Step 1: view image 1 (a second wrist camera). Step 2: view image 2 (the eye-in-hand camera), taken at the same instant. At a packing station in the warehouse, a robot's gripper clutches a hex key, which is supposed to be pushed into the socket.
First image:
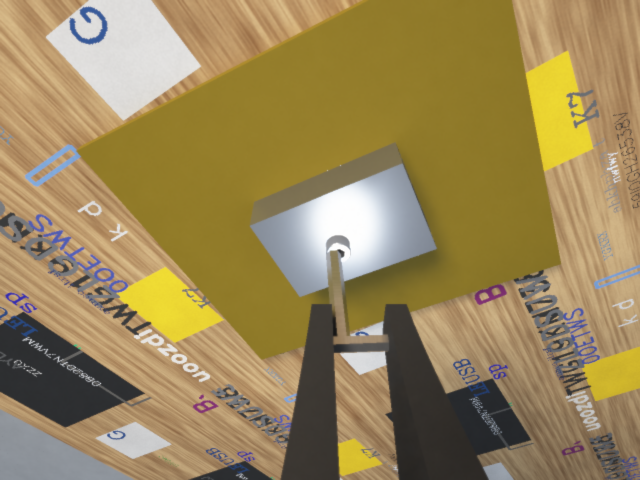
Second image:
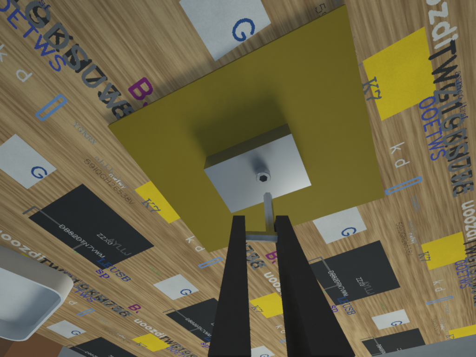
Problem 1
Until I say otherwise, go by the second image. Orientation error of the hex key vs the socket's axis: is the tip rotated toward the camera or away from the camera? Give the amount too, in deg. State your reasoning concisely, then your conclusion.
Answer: Tip at (267, 195)
30 mm back along its center line: (270, 229)
If it were straight, that would be at (272, 233)
The difference has a component of 3.5 px toward the camera
At about 1.46 px/mm, that's 3.5 / 1.46 = 2.4 mm
Its rear end leans asin(2.4 / 30) = 5° that way, so its tip points away from the camera
So: Away, 5°
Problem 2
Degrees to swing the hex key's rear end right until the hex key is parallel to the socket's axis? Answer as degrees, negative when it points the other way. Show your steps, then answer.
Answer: Tip at (267, 195)
30 mm back along its center line: (270, 229)
If it were straight, that would be at (272, 233)
The difference has a component of 1.2 px left
At about 2.07 px/mm, that's 1.2 / 2.07 = 0.6 mm
Its rear end leans asin(0.6 / 30) = 1° that way, so its tip points right
So: 1
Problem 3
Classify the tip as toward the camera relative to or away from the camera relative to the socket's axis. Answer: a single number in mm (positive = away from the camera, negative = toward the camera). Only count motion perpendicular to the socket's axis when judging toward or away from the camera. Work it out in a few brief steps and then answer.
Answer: The second image: tip at (267, 195), socket at (263, 178)
The first image: tip at (333, 254), socket at (338, 254)
Let g be the gap along the axis, d the offset away from the second image's camera, and s the offset to the right in the second image
s ≈ 1.2 mm
In the second image it looks 10.0 mm out along the axis: 0.57 g + 0.82 d - 0.01 s = 10.0
In the first image it looks -0.1 mm out along the axis: 0.64 g - 0.77 d + 0.06 s = -0.1
Solving: g = 7.9 mm, d = 6.8 mm
So: 6.8
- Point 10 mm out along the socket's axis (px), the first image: (340, 273)
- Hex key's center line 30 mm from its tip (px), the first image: (340, 328)
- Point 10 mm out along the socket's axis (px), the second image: (264, 188)
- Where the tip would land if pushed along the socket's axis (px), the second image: (266, 187)
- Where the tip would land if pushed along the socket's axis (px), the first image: (332, 239)
